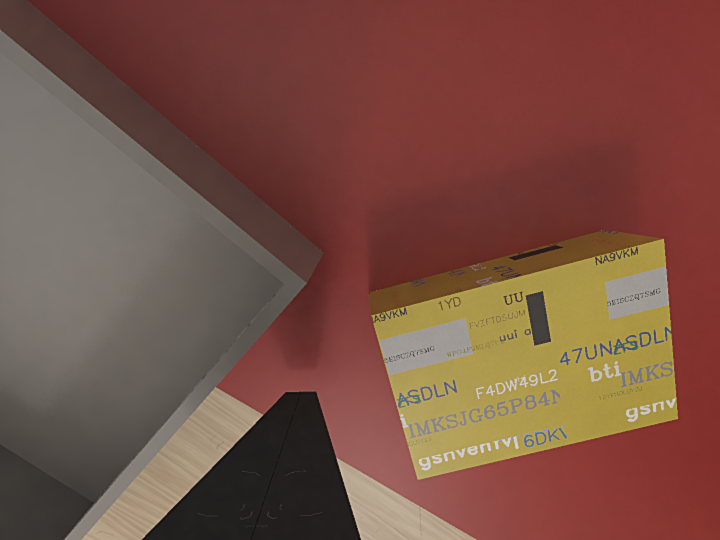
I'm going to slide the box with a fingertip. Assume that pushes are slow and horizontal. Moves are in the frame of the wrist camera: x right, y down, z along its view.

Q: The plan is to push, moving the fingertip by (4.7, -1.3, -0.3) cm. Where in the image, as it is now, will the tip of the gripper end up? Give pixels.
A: (423, 370)

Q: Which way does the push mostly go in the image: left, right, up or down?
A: right

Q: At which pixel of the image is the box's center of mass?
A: (513, 351)

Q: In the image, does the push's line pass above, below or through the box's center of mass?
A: Through it

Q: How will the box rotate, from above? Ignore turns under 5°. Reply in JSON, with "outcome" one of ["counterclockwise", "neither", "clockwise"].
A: {"outcome": "neither"}
